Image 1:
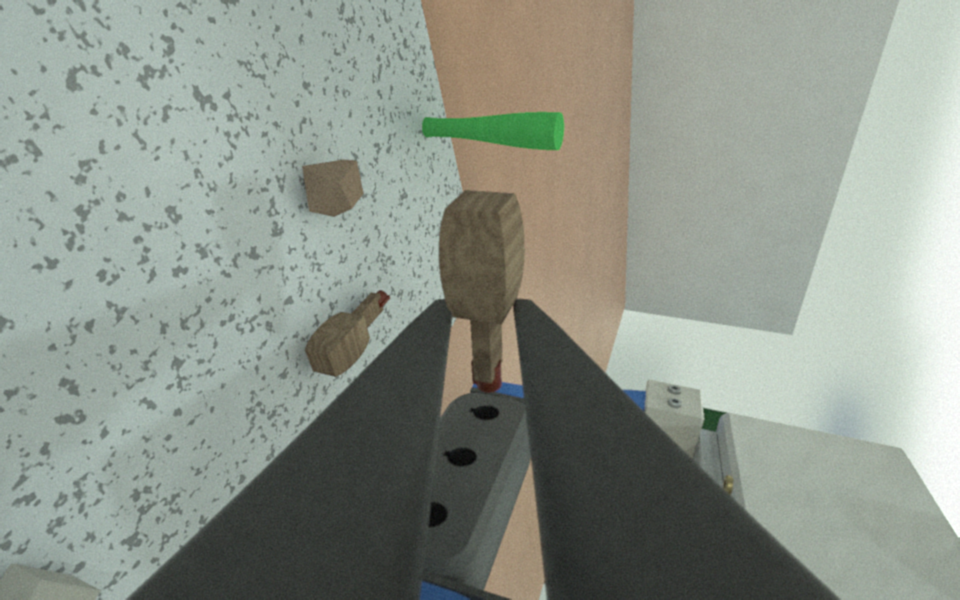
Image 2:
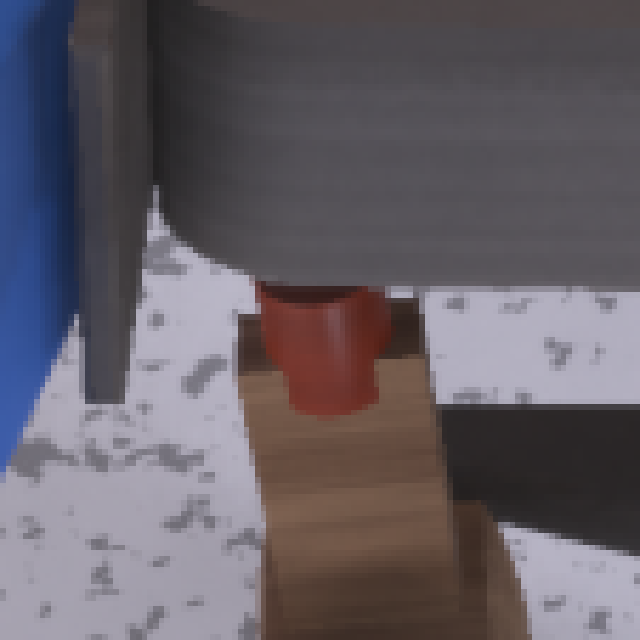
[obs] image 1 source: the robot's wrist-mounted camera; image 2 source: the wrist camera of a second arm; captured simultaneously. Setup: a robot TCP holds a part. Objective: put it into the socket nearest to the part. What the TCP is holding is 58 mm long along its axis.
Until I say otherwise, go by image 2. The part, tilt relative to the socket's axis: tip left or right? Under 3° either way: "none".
left

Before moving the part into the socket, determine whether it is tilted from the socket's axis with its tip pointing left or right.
left

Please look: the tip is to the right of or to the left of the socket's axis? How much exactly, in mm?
left, 3.3 mm

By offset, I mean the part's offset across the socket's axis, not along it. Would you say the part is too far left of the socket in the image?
Yes

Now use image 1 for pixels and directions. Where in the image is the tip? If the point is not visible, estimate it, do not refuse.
(489, 385)

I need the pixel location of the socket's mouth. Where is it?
(486, 412)

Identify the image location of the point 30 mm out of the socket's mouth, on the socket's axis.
(486, 320)

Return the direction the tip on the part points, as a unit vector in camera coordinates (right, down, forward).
[0.04, 0.87, 0.49]

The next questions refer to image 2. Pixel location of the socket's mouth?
(374, 162)

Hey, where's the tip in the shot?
(316, 264)

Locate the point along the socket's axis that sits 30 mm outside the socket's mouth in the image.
(368, 544)

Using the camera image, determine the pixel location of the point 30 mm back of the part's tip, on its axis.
(380, 625)

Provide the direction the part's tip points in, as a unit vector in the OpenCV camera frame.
[-0.11, -0.84, -0.53]

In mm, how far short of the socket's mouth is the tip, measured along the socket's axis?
7.6 mm

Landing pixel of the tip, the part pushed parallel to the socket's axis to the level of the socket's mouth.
(316, 160)

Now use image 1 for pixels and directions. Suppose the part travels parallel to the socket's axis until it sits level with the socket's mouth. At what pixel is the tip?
(489, 406)
